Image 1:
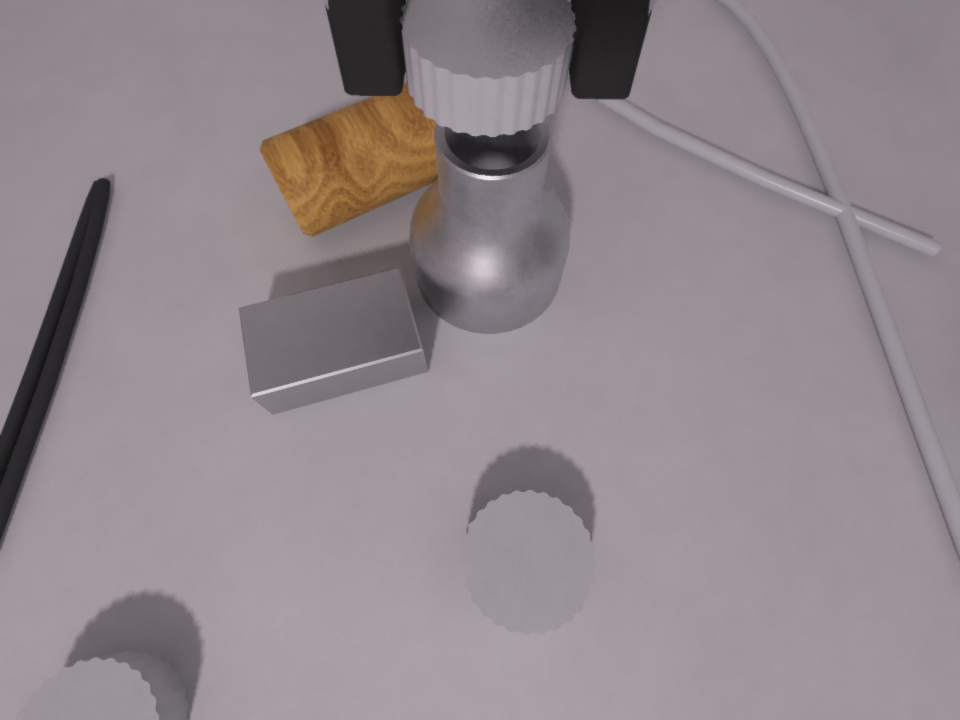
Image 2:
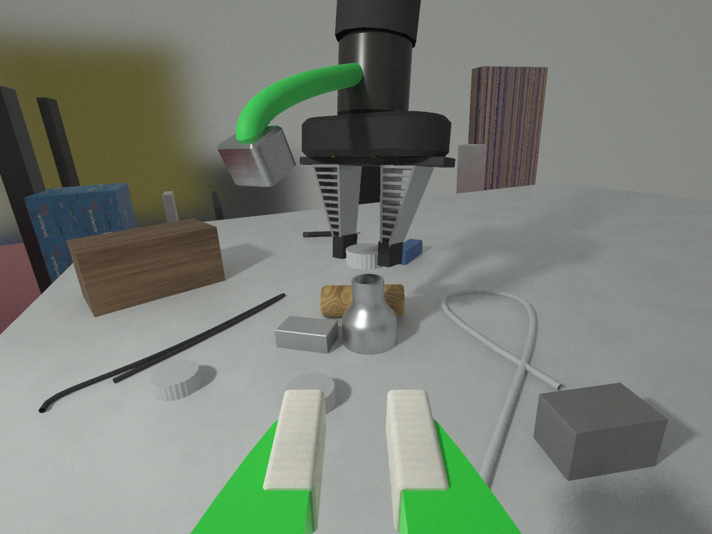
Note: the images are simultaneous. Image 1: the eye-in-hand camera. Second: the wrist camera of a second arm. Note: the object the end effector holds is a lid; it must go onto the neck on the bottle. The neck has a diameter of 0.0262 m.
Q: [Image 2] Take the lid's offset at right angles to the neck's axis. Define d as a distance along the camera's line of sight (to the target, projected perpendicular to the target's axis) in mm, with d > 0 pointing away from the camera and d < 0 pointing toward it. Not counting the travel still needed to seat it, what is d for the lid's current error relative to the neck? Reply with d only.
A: 1.8
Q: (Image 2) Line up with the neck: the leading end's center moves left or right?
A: Right
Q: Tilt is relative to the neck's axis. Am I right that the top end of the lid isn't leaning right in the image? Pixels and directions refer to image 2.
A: No
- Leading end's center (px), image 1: x=486, y=78
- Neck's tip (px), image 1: x=493, y=131
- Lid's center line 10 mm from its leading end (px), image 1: x=488, y=29
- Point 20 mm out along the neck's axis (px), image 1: x=495, y=47
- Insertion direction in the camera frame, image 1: [0.00, 0.39, 0.92]
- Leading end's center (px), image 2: x=366, y=263
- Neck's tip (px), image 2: x=367, y=278
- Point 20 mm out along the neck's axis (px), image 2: x=367, y=254
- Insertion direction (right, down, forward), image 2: [0.04, 0.94, 0.33]
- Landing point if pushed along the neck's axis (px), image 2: x=366, y=277
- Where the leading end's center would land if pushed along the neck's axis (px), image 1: x=485, y=128
